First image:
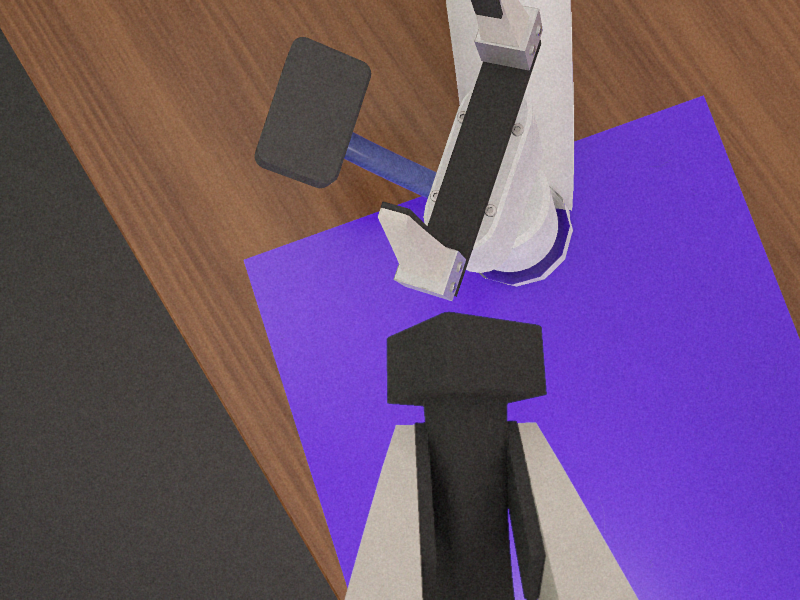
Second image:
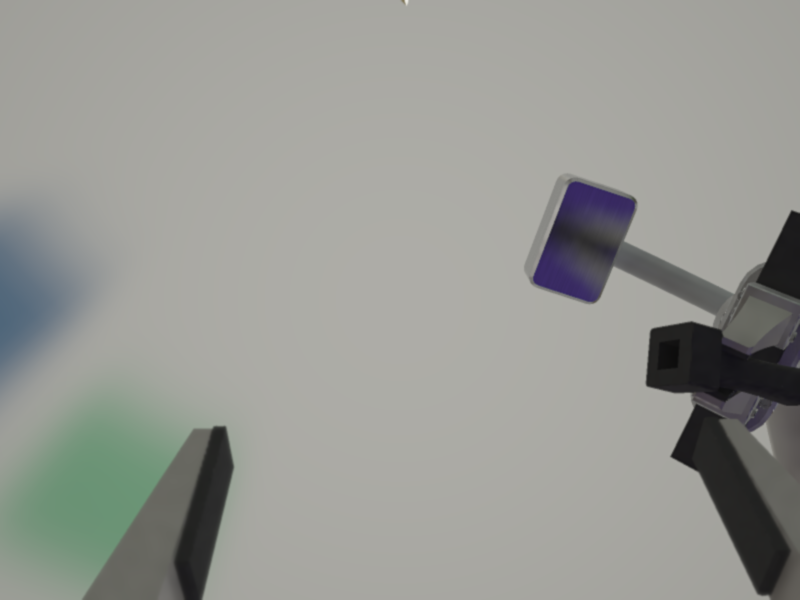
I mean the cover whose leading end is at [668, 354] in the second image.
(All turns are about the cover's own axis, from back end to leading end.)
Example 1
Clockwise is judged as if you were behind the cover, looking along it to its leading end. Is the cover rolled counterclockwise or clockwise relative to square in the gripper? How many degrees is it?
Clockwise, 30°
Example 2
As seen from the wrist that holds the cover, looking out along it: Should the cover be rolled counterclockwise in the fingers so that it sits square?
Yes
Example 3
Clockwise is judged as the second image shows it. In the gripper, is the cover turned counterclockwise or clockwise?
Counterclockwise
